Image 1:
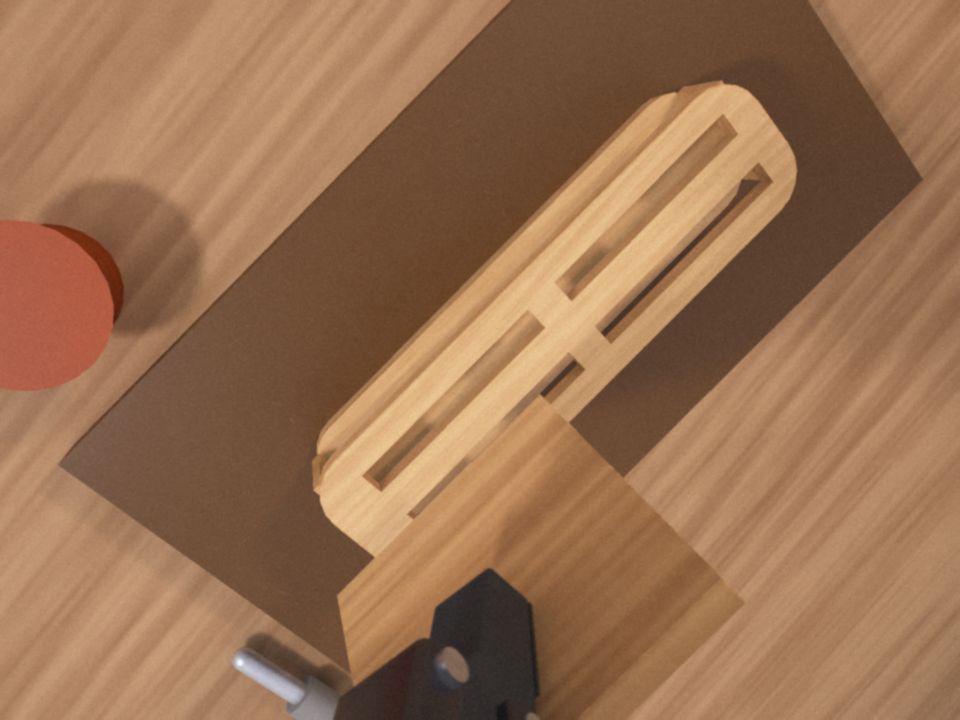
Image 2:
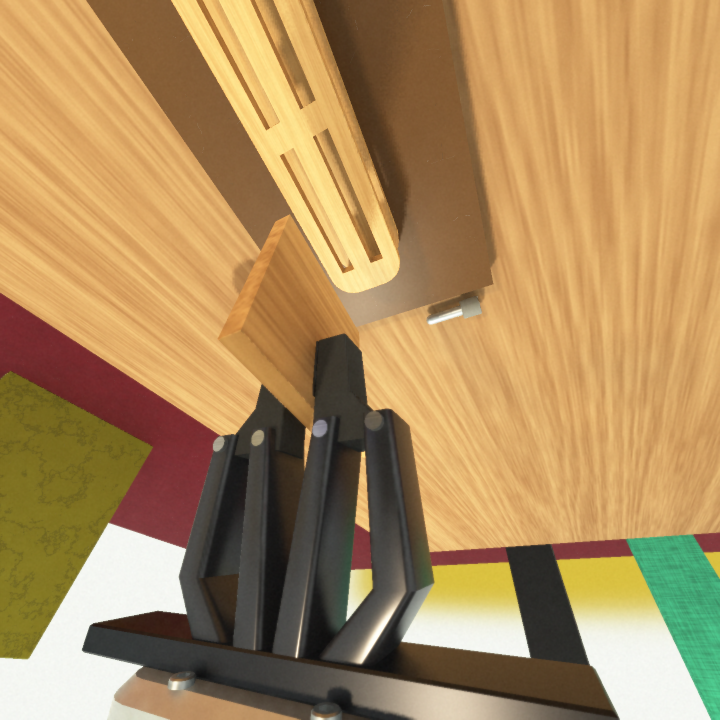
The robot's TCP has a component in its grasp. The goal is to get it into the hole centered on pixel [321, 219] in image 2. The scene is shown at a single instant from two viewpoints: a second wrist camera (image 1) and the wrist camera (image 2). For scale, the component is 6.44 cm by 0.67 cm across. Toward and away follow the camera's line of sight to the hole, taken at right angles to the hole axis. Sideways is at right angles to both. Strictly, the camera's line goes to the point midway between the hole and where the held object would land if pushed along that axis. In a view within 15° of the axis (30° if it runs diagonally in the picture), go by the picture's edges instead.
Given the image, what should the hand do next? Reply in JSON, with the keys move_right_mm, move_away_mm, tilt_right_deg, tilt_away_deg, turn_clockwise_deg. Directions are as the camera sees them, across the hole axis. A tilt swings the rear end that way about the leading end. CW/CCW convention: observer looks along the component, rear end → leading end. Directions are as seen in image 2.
{"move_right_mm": -10.5, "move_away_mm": -9.3, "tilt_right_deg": -4, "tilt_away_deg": 3, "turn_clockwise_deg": 0}
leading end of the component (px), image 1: (447, 503)
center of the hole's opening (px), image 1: (453, 401)
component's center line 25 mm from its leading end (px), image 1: (478, 564)
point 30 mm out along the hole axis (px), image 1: (477, 439)
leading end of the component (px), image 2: (323, 284)
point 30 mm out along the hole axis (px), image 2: (311, 245)
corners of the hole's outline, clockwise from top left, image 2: (279, 155), (293, 147), (354, 269), (342, 273)
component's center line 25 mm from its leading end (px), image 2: (318, 316)
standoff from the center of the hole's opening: 42.3 mm
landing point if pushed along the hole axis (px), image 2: (334, 242)
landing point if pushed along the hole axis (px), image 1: (419, 438)
